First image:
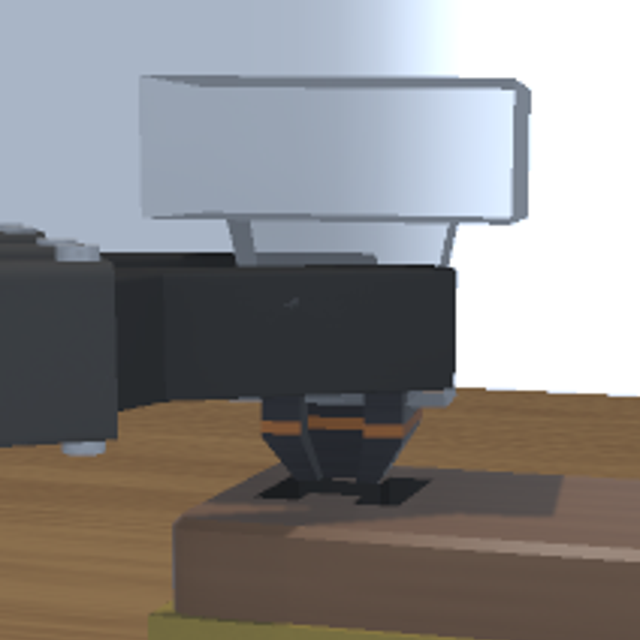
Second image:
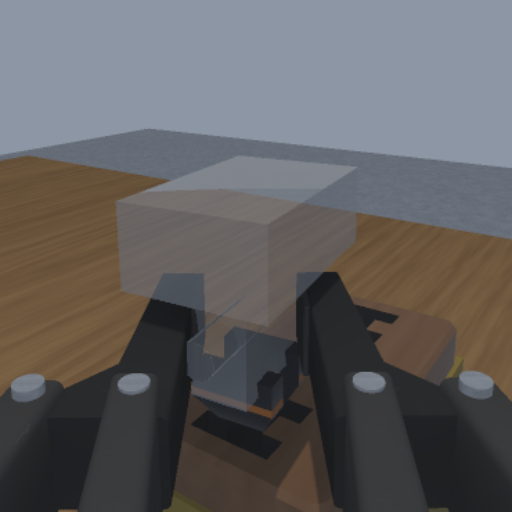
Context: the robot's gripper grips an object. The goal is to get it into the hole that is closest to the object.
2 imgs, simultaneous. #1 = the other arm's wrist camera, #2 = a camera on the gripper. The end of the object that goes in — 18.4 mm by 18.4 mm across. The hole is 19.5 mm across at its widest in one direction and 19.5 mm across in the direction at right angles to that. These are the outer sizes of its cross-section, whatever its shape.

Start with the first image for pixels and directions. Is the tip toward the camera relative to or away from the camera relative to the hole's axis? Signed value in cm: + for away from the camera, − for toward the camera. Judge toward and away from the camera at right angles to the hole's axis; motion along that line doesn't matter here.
0.0

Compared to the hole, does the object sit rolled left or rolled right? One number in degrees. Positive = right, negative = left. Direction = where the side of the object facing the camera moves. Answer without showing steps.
+6

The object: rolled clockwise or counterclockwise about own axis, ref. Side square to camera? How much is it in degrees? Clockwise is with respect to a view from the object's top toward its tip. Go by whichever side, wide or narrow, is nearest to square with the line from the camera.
Clockwise, 10 degrees

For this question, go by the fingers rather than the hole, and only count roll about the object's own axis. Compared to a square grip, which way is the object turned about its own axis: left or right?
Left
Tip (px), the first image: [344, 474]
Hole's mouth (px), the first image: [345, 488]
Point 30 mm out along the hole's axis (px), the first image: [347, 263]
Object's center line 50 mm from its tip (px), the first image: [345, 91]
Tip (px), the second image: [252, 409]
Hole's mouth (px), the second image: [252, 416]
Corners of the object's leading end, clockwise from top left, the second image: [242, 390], [285, 403], [263, 431], [217, 416]
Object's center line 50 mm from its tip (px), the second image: [250, 187]
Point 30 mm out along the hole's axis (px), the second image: [252, 289]
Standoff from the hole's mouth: 0.2 cm
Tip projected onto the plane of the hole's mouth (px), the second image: [252, 417]
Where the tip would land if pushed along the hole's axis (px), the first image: [344, 488]
